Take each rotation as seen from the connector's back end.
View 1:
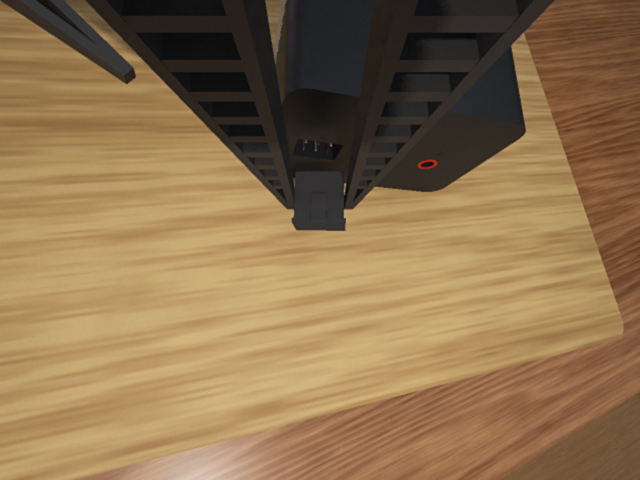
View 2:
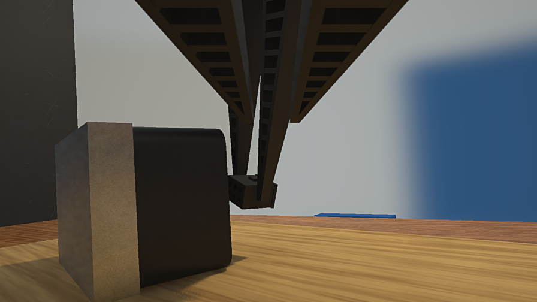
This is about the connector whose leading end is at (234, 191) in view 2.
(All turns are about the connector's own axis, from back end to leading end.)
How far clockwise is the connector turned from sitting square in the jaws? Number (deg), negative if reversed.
-4
